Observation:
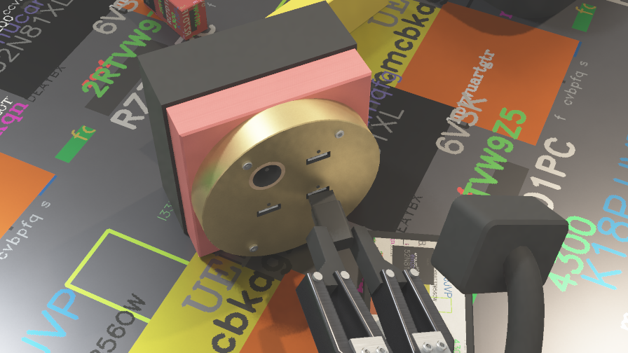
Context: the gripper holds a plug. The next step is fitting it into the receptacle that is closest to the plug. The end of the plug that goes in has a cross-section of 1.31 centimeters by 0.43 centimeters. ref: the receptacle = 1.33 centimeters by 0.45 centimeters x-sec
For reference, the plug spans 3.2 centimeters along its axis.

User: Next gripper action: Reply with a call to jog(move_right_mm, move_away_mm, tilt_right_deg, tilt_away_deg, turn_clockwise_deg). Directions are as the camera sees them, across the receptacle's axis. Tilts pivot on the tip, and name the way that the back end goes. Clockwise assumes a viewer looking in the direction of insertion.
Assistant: jog(-0.6, 1.5, 8, 1, 2)

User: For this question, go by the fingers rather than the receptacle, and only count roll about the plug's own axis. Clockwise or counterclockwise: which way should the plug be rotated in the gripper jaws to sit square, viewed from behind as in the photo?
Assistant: Clockwise

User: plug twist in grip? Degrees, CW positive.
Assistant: -28°

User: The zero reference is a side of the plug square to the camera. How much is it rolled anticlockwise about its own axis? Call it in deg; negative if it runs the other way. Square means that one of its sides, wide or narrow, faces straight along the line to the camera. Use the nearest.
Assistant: -11

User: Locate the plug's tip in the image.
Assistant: (320,194)

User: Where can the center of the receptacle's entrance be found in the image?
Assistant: (317,192)

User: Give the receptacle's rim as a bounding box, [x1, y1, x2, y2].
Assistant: [306, 185, 329, 199]

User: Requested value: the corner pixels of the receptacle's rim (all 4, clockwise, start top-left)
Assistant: (306,194), (329,185), (329,191), (306,199)

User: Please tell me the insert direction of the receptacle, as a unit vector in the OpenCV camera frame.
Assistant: [-0.42, -0.70, 0.58]

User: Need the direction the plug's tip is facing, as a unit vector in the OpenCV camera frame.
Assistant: [-0.29, -0.76, 0.59]

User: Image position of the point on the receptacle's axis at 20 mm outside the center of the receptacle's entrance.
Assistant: (334,220)

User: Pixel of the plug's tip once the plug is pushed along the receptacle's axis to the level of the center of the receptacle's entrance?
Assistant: (318,190)
